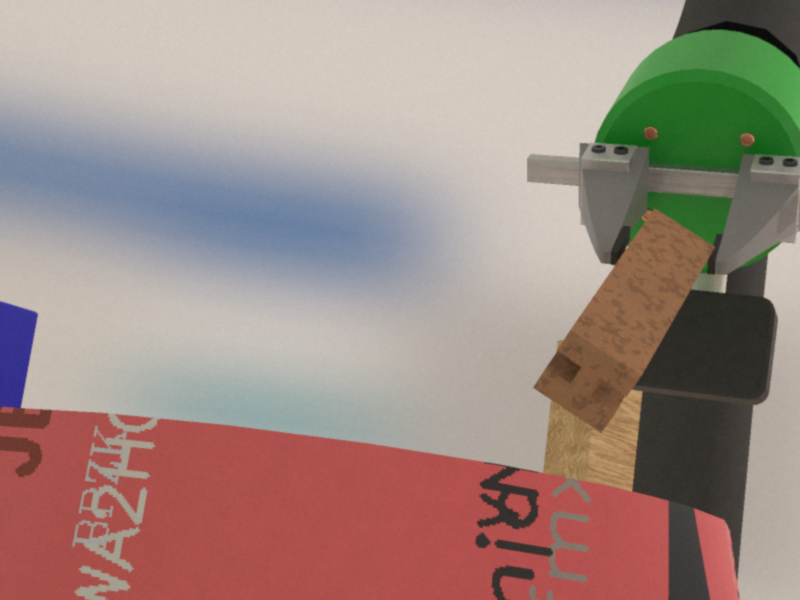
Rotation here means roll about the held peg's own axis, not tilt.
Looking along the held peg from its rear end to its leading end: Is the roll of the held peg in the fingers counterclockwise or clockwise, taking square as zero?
counterclockwise

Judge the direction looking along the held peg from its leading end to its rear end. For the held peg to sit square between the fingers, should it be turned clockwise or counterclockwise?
counterclockwise
